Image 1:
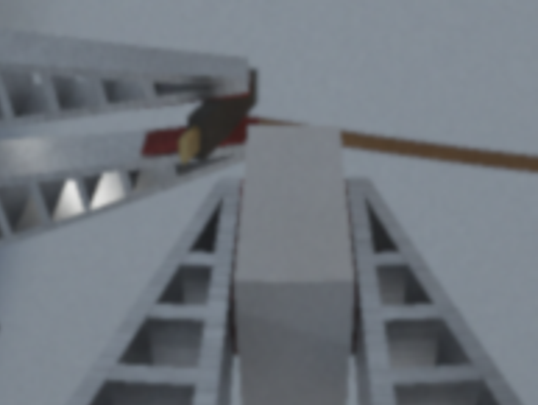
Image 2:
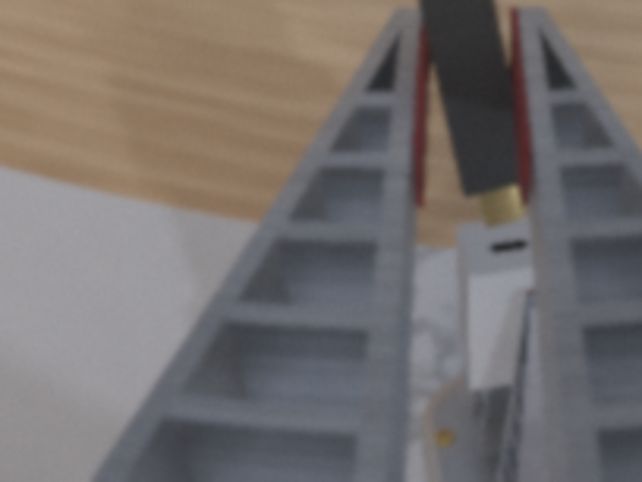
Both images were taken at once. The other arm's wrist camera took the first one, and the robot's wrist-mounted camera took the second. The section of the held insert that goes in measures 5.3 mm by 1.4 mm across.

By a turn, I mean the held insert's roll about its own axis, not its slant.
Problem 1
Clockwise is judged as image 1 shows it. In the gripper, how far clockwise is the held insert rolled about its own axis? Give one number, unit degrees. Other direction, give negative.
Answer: 8.8
